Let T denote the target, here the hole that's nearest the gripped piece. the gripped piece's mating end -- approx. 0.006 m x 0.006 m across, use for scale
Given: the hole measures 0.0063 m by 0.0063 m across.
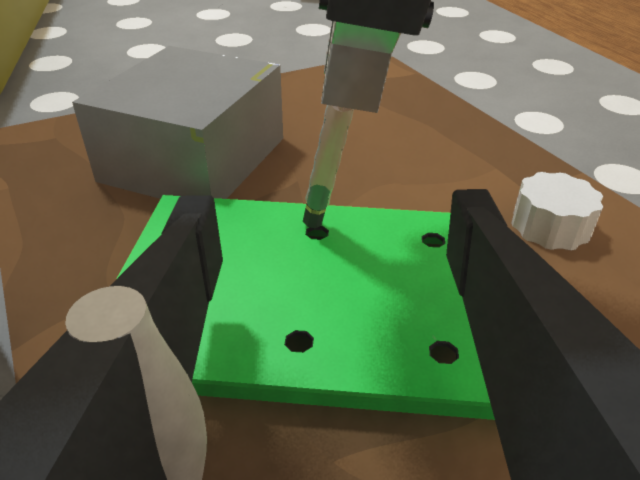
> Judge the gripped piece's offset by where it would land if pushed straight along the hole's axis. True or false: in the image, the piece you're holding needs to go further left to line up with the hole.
False
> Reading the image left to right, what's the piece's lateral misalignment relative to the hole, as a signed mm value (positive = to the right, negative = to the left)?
-1.4 mm
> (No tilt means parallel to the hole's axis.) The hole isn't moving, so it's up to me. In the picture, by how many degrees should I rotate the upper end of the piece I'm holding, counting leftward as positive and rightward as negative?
10°
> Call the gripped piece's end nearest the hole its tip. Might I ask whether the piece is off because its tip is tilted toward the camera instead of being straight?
No
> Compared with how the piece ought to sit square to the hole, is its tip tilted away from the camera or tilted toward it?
Away from the camera
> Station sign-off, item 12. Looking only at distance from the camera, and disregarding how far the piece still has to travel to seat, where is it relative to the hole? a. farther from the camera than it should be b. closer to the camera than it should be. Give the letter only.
a
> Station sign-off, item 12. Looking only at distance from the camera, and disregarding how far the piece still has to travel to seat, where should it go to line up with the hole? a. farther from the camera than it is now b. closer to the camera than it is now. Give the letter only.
b
